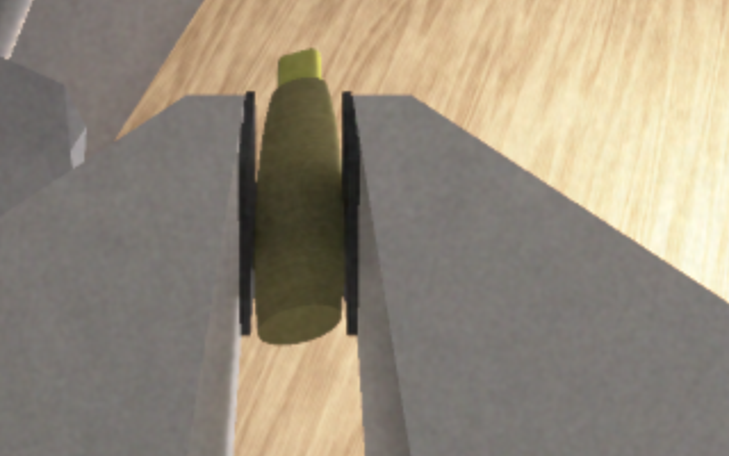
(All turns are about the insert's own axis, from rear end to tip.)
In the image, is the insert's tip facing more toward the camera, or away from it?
Away
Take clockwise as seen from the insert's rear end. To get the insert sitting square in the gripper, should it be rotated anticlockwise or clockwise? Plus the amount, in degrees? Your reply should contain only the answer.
Clockwise, 15.5°
